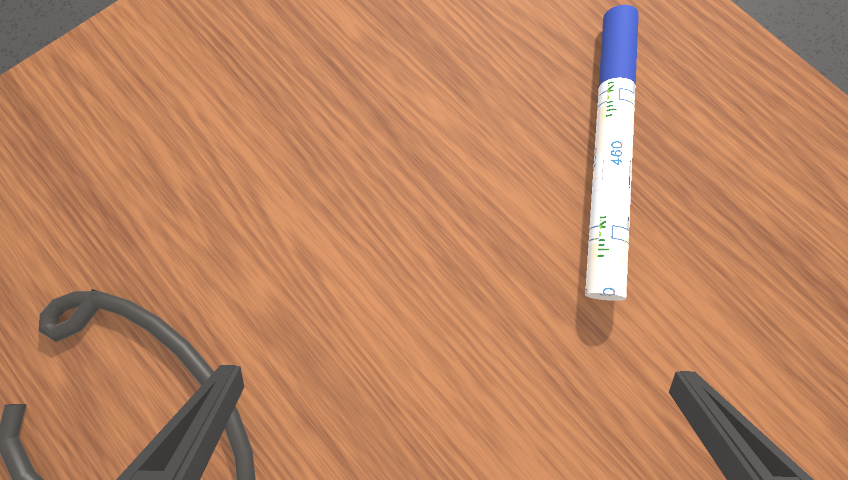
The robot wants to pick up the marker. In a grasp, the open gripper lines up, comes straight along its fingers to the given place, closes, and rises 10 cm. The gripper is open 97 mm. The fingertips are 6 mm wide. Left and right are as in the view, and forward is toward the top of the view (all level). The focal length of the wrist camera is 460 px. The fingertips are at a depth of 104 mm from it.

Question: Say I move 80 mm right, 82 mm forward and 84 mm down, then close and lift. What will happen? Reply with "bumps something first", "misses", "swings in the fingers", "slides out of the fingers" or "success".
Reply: success

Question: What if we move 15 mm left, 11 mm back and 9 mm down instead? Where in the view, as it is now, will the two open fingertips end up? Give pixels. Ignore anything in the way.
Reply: (188, 421) and (595, 426)

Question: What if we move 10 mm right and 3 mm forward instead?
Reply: (288, 364) and (712, 369)

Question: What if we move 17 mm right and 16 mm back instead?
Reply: (315, 451) and (757, 455)
